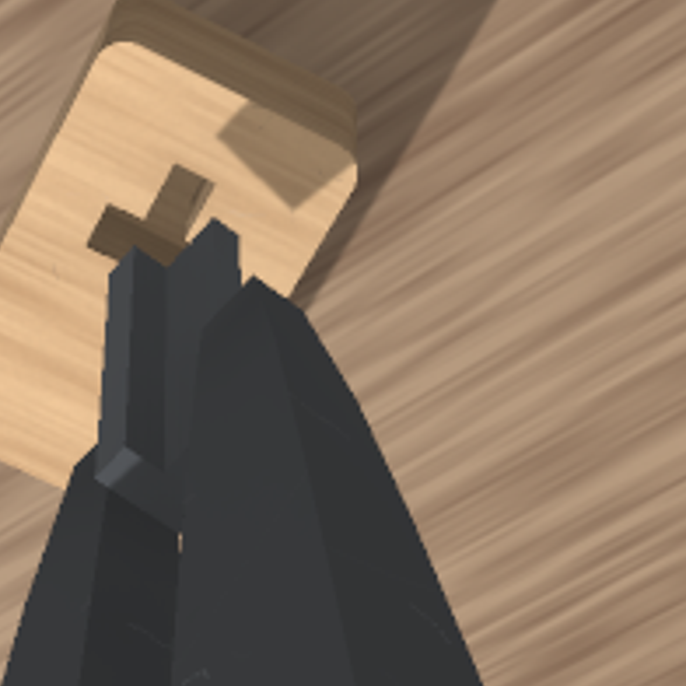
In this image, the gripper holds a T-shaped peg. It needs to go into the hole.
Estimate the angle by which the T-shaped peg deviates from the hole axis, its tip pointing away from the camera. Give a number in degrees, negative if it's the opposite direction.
-1
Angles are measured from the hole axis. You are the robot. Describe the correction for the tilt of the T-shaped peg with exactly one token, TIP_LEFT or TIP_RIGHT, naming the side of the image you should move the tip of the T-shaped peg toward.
TIP_RIGHT
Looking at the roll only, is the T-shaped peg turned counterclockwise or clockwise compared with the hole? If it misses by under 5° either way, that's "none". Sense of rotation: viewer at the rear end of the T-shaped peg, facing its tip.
Clockwise
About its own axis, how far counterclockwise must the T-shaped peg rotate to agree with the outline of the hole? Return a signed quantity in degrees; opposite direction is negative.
+12
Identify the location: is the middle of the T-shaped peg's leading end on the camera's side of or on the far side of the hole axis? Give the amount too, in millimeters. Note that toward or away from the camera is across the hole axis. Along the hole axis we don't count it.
Camera's side, 0.8 mm
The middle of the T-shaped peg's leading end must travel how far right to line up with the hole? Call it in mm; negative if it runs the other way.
-2.8
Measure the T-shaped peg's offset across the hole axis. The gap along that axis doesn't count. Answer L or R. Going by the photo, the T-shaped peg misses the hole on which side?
R
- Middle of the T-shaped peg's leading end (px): (189, 265)
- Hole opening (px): (167, 223)
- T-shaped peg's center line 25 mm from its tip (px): (190, 406)
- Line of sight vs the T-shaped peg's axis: 28°
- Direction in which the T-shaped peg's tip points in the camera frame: [0.00, -0.52, 0.85]
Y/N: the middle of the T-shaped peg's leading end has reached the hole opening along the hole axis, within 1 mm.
No
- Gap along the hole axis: 10.0 mm
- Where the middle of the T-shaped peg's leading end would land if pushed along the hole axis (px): (196, 221)
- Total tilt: 4°
